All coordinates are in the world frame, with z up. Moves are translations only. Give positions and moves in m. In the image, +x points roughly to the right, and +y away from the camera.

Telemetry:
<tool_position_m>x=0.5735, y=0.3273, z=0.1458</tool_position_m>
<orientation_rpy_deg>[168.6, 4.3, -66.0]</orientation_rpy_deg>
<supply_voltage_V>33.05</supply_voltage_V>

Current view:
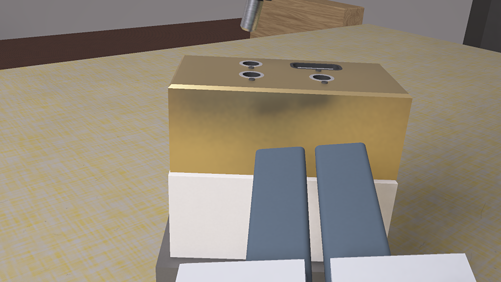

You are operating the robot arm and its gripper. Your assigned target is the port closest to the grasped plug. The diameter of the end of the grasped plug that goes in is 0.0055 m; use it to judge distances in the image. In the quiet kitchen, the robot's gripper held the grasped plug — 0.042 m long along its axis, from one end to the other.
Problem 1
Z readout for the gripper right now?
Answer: 0.1458 m

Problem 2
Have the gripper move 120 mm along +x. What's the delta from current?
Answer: x=0.1200, y=0.0000, z=0.0000
